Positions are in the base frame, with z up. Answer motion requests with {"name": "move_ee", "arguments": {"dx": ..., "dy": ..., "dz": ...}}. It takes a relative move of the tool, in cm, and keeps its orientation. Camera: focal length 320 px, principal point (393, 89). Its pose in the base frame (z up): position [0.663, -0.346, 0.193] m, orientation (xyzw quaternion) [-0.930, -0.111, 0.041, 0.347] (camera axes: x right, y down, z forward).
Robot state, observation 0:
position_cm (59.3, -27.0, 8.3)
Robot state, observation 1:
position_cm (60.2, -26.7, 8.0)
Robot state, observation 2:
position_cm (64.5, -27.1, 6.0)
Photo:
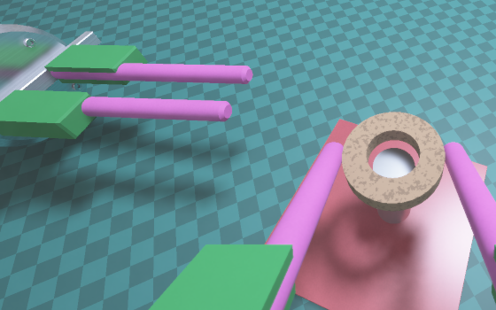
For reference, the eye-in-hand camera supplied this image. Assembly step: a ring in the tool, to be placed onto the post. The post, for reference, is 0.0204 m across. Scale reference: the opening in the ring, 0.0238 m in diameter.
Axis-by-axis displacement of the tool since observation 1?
(4.3, -0.4, -2.0)
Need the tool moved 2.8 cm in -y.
{"name": "move_ee", "arguments": {"dx": 0.0, "dy": -2.8, "dz": 0.0}}
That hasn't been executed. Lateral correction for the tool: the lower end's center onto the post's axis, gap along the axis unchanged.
{"name": "move_ee", "arguments": {"dx": 0.0, "dy": 0.1, "dz": 0.0}}
